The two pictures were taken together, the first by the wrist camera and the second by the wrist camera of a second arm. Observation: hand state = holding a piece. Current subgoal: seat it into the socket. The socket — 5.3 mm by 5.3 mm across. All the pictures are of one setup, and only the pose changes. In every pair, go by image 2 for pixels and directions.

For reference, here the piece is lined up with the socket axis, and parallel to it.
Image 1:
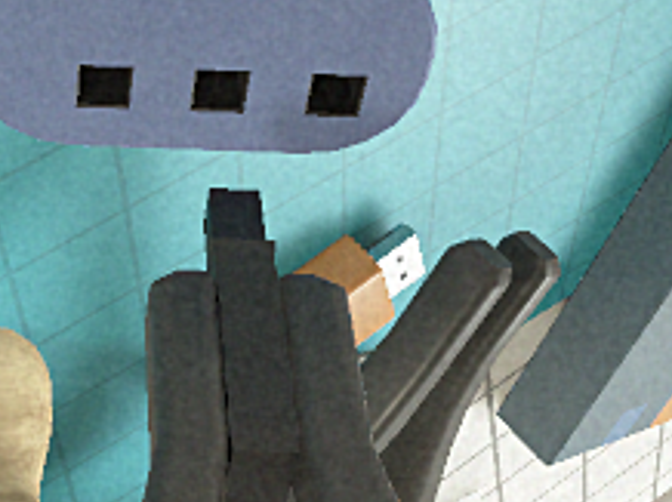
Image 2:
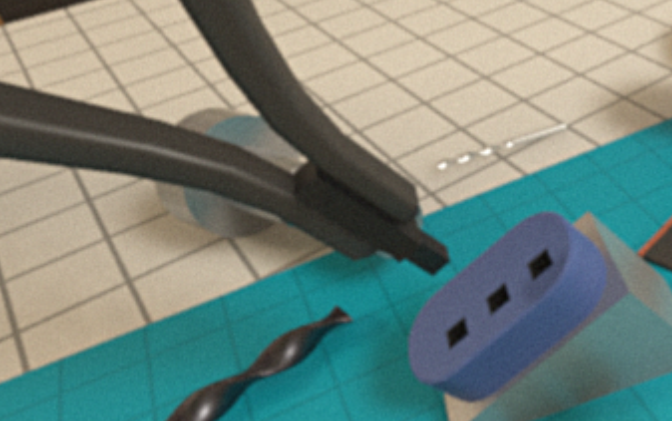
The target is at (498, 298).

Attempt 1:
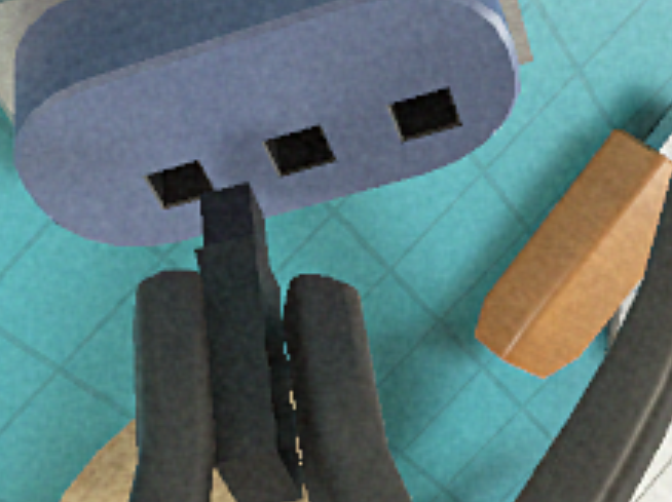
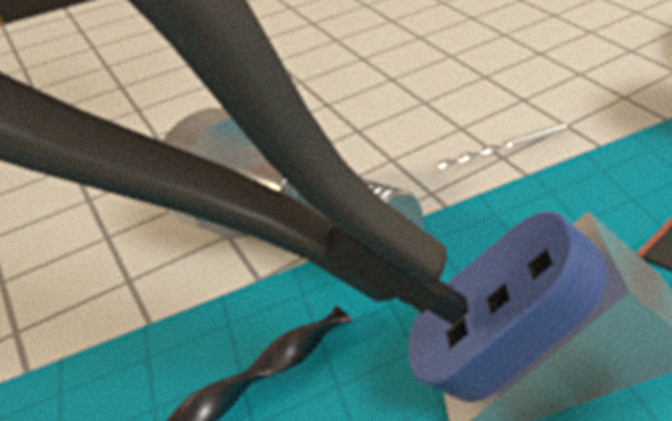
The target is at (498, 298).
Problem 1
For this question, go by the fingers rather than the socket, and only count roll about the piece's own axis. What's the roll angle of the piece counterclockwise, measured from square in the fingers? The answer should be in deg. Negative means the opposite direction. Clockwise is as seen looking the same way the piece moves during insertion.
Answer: 25
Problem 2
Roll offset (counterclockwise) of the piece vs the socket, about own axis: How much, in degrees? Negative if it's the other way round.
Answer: -1
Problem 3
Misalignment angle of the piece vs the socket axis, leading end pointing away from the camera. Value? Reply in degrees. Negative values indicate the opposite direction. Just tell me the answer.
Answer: -4
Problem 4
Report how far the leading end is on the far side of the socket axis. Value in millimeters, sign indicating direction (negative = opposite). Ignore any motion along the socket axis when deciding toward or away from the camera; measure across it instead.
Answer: 3.3

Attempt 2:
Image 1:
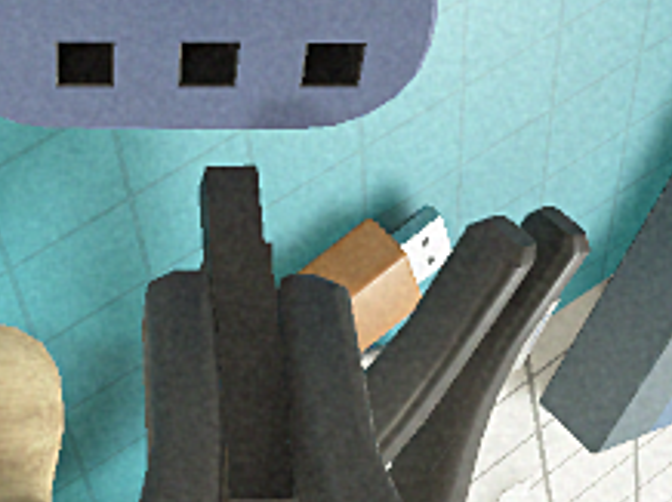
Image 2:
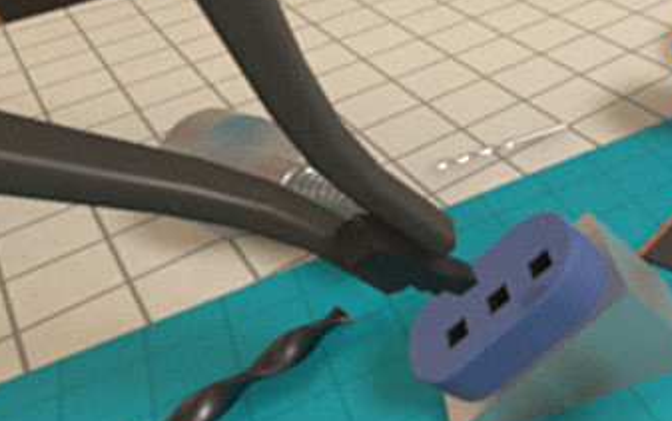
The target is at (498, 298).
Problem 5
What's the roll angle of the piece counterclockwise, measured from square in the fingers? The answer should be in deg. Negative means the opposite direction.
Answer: -1
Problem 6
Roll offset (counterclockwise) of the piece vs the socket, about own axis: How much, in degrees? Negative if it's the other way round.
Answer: -3
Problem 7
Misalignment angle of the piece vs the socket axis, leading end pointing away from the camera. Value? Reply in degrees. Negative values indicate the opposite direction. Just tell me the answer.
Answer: 20
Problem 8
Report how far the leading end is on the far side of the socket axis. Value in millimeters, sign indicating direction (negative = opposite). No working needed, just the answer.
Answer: -3.8
